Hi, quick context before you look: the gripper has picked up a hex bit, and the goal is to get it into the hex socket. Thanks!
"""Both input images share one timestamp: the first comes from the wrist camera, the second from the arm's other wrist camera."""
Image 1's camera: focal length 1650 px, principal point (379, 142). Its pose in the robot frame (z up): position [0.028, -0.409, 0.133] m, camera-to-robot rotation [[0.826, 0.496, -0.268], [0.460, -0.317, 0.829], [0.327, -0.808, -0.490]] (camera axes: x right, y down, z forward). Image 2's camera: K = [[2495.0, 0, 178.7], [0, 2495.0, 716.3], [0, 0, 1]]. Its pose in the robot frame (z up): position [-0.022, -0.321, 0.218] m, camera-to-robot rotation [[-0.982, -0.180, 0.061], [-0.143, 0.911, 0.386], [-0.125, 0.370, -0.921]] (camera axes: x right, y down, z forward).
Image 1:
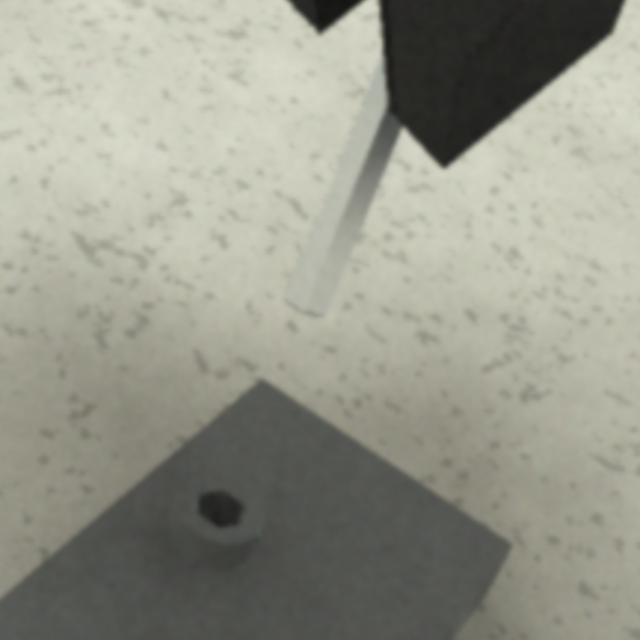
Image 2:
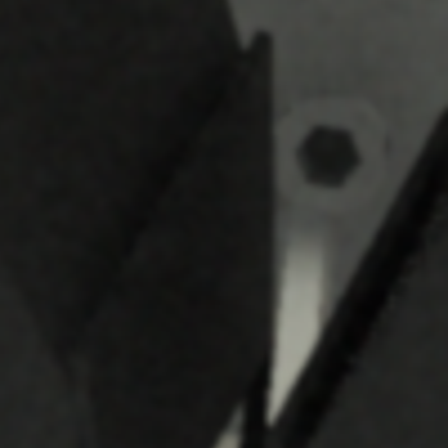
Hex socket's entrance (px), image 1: (221, 508)
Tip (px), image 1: (304, 304)
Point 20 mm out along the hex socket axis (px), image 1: (277, 367)
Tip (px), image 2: (300, 232)
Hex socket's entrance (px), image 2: (328, 157)
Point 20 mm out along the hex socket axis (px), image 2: (309, 201)
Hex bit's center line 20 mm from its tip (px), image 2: (287, 363)
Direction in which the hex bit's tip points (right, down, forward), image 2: [0.08, -0.58, 0.81]
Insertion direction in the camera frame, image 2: [0.12, -0.37, 0.92]
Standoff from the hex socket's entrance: 28 mm
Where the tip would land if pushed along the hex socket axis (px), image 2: (327, 167)
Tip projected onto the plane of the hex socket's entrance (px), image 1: (224, 504)

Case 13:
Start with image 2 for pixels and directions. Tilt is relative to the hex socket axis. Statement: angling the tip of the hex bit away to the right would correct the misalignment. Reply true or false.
true

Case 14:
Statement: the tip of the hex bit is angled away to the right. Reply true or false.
false

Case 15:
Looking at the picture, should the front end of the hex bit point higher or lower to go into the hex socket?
lower

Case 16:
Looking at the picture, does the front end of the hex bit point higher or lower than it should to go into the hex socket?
higher

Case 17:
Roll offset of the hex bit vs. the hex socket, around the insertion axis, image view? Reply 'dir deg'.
cw 9.8

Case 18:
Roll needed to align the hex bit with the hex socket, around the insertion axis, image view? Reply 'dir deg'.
ccw 9.8

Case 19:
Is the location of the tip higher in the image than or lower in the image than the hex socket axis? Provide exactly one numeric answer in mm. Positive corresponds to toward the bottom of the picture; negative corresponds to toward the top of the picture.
+1

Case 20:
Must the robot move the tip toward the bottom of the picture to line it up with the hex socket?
No

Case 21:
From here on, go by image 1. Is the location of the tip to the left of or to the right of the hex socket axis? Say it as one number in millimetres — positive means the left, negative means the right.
0

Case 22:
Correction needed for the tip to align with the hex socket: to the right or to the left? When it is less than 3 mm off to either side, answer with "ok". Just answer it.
ok
